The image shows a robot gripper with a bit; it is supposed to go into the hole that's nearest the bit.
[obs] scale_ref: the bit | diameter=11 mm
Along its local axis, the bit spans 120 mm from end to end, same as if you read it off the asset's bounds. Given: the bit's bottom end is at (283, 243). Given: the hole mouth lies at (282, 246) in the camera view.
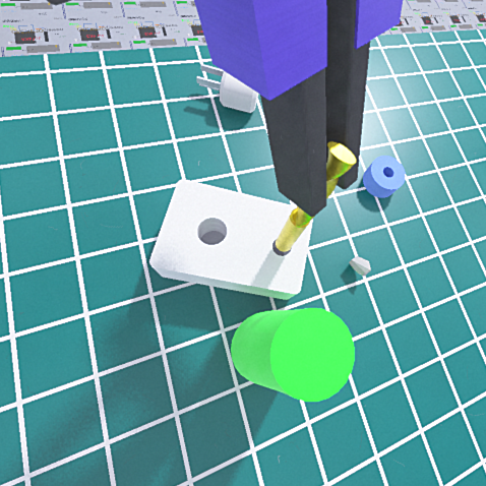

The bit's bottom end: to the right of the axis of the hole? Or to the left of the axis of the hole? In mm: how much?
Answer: 0 mm

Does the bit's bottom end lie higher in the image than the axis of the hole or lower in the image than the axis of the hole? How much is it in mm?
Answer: 0 mm
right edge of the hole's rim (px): (291, 247)
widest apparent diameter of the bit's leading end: 14 px
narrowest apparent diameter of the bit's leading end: 13 px
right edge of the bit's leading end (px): (290, 244)
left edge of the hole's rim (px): (272, 245)
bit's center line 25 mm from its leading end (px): (290, 232)
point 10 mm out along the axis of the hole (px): (284, 242)
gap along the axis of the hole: 7 mm
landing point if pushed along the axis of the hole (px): (282, 246)
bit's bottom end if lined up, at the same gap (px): (283, 243)
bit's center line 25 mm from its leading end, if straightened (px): (290, 232)
